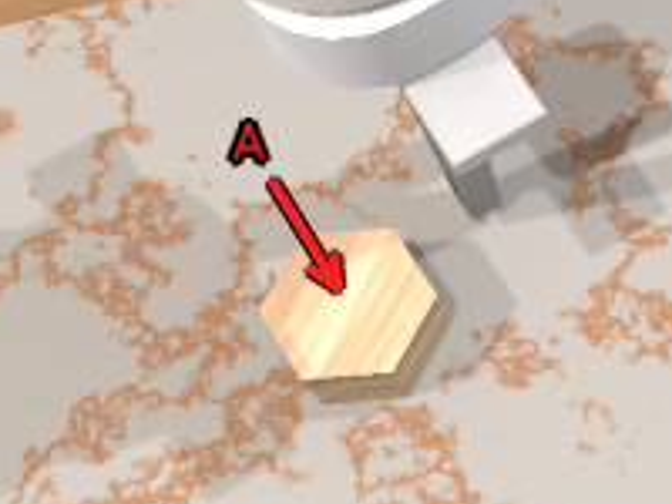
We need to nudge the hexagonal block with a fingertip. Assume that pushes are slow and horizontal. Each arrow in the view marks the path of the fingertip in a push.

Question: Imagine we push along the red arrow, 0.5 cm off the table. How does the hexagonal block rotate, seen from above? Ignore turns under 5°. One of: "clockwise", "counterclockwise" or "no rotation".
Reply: no rotation

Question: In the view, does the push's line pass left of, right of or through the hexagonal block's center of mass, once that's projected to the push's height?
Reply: Through it

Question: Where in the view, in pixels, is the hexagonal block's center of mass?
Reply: [357, 316]

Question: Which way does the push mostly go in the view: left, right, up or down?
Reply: down
